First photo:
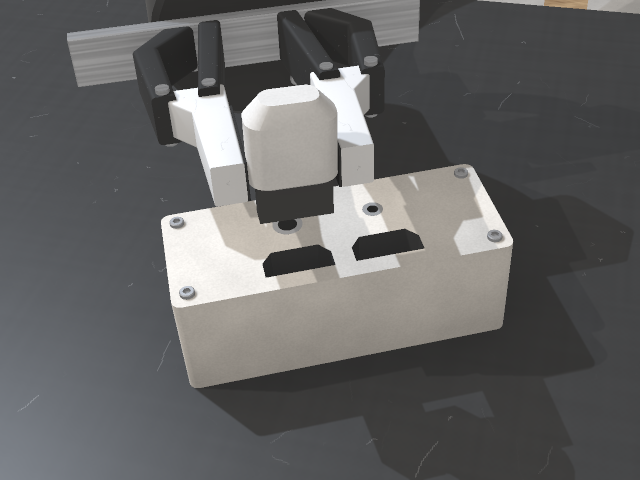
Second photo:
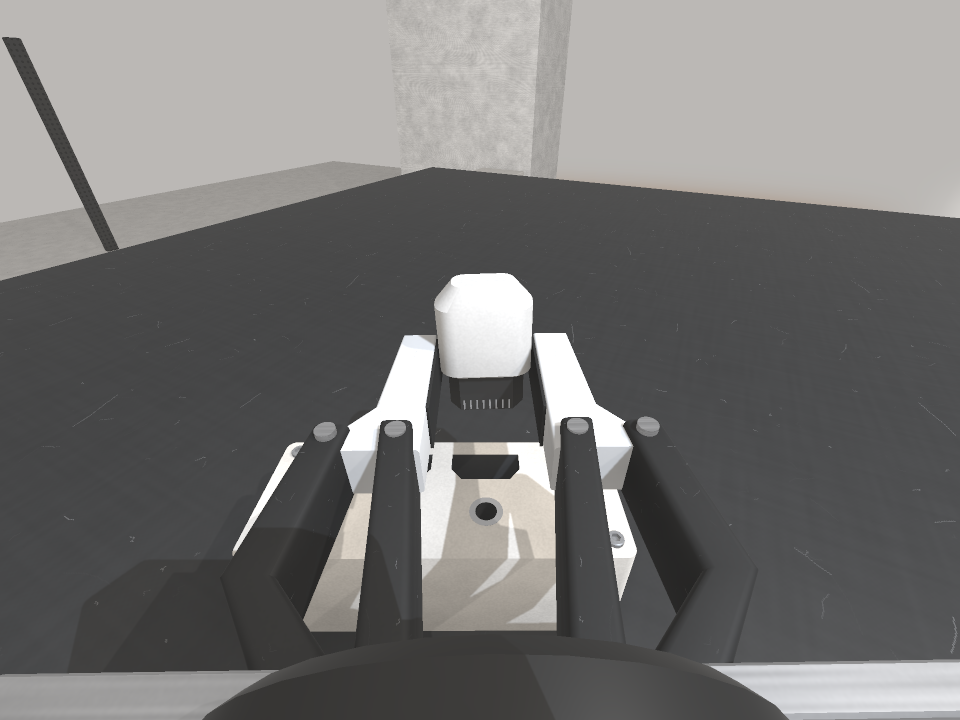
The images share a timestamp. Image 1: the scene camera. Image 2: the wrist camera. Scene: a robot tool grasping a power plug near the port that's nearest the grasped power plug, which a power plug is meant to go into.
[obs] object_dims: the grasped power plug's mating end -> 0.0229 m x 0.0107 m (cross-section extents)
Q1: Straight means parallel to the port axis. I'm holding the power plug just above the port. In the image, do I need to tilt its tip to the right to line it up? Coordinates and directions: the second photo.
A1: No
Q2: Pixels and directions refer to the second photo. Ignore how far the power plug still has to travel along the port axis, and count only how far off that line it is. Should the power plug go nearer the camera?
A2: Yes
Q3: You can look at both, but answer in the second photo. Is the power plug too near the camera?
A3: No
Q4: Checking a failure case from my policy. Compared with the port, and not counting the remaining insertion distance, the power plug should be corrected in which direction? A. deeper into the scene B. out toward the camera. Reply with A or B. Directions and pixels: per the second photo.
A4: B
